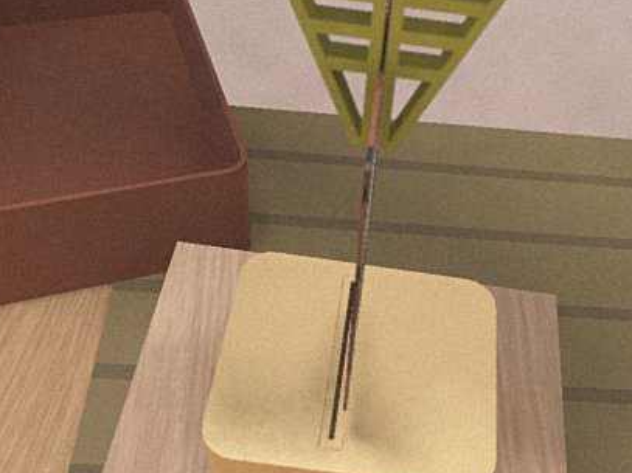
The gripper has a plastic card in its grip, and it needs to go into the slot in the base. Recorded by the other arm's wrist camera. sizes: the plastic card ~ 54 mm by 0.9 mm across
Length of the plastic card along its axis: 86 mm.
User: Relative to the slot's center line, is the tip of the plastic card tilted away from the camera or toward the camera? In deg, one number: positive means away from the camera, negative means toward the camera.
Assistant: 3.4
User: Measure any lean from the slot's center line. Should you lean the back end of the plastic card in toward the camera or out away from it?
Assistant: away
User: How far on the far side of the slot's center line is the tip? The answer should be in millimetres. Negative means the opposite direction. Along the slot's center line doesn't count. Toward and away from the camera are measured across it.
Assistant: 2.5
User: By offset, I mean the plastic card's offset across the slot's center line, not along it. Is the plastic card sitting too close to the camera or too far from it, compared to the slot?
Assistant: Too far
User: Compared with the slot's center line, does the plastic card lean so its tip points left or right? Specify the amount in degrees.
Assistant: 1.4° right
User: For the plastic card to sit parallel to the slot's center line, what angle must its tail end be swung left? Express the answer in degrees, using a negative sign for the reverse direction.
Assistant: -1.4
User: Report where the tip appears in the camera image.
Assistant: (356, 322)
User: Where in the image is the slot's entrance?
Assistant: (343, 354)
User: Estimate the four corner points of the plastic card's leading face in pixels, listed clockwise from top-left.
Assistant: (364, 249), (367, 249), (346, 406), (343, 406)
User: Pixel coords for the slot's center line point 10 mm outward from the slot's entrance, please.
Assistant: (345, 335)
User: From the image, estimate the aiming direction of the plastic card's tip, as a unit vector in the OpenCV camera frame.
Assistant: [-0.08, 0.48, 0.87]
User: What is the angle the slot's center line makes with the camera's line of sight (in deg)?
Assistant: 32.9
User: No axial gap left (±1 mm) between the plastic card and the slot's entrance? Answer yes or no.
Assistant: No
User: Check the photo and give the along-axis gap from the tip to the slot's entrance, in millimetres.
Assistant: 12.9
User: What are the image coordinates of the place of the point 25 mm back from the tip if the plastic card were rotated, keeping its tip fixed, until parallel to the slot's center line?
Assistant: (364, 264)
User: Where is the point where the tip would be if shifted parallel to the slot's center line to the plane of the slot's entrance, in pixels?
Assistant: (352, 348)
